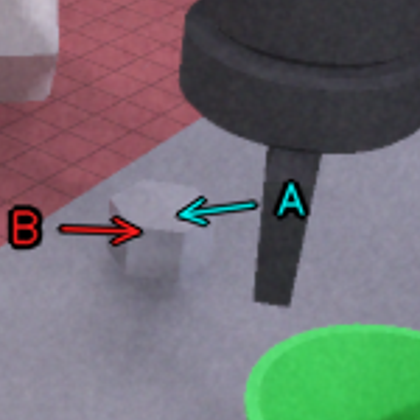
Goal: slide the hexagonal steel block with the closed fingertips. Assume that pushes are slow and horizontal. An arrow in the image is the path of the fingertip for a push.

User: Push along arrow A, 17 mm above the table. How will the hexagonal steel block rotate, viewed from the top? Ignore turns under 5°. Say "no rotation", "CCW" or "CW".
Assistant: no rotation
